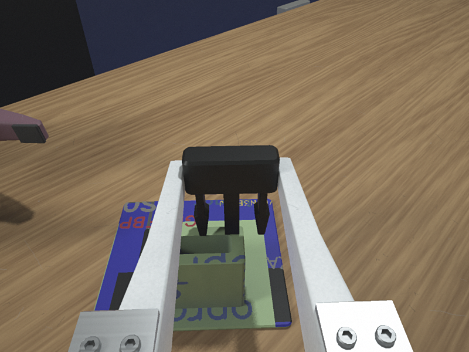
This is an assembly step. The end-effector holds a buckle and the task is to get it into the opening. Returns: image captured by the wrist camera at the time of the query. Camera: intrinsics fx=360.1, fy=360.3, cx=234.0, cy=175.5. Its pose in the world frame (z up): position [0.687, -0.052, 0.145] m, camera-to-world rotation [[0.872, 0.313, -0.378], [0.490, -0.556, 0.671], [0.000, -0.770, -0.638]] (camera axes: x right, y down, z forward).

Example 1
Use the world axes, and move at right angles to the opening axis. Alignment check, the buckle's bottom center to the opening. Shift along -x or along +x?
-x

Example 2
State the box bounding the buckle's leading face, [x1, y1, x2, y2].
[199, 220, 265, 236]

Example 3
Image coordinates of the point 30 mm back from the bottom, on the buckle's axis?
(231, 171)

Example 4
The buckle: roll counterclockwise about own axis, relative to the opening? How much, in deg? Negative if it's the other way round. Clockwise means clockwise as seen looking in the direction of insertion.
-0.7

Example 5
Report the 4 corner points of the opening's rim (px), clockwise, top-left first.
(155, 236), (231, 234), (232, 252), (151, 255)

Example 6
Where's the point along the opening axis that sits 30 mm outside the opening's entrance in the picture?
(186, 187)

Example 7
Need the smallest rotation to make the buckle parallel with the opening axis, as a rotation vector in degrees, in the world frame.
[0, 0, 0]

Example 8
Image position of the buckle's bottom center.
(232, 228)

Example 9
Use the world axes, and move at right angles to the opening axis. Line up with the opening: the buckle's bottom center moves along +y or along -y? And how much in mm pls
-y, 15.0 mm

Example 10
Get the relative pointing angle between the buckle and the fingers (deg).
90.0 degrees

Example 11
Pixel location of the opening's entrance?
(192, 244)

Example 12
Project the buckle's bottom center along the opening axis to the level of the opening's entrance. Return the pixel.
(232, 228)

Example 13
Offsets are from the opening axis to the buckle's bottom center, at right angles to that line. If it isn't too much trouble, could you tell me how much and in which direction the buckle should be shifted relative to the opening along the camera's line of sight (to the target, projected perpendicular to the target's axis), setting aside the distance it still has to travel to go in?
7.1 mm toward the camera

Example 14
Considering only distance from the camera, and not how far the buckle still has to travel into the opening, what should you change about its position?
Move it closer to the camera

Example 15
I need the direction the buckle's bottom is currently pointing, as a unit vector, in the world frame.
[0.01, 0.00, -1.00]

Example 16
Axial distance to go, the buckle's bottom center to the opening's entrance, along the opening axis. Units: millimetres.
0.3 mm

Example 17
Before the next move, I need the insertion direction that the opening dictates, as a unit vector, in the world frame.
[0.00, 0.00, -1.00]

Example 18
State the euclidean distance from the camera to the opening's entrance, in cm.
14.7 cm

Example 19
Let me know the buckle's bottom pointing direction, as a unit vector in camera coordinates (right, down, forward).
[0.01, 0.77, 0.64]
